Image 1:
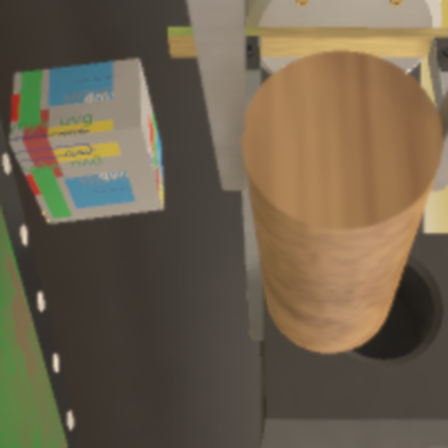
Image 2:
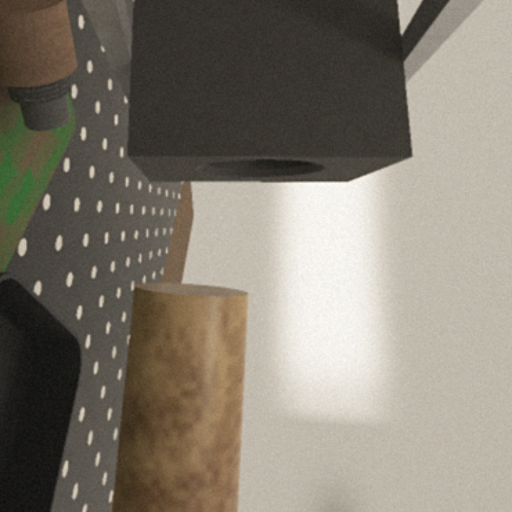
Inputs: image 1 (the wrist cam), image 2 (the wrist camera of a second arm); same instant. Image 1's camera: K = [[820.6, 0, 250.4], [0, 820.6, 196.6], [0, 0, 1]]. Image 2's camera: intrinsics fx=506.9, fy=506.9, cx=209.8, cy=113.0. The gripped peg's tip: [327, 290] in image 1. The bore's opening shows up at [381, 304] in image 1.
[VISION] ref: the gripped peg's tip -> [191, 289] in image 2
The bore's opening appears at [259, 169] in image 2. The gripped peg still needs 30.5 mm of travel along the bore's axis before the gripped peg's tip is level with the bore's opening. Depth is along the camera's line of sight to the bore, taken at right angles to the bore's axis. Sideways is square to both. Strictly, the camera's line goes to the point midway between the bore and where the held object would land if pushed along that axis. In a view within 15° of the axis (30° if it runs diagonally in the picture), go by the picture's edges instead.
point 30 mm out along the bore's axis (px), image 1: [400, 269]
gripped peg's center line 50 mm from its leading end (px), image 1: [334, 212]
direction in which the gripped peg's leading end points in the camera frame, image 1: [0.06, 0.39, 0.92]
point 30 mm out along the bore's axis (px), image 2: [262, 289]
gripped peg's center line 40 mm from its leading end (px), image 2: [178, 463]
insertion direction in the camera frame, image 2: [0.00, -0.97, 0.24]
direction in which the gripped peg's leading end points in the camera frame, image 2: [0.07, -0.97, 0.24]
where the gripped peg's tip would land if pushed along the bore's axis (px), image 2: [192, 171]
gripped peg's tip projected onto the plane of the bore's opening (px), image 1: [317, 323]
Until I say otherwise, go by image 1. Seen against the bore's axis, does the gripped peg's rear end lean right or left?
left
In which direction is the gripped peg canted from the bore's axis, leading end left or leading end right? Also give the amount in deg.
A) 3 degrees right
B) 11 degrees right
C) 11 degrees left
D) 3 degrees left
A
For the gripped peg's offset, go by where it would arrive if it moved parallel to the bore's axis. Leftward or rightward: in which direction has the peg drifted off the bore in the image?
Leftward
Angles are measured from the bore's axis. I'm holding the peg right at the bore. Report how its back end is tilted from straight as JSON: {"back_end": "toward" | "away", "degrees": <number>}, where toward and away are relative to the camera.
{"back_end": "toward", "degrees": 2}
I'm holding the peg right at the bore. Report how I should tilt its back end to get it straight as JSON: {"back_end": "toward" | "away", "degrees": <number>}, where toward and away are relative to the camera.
{"back_end": "away", "degrees": 2}
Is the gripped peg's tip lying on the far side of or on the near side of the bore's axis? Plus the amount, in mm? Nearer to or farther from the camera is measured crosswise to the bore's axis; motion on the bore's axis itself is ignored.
near side, 13 mm
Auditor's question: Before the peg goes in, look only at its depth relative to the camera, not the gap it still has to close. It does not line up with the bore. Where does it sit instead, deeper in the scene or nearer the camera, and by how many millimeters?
Nearer the camera, 13 mm
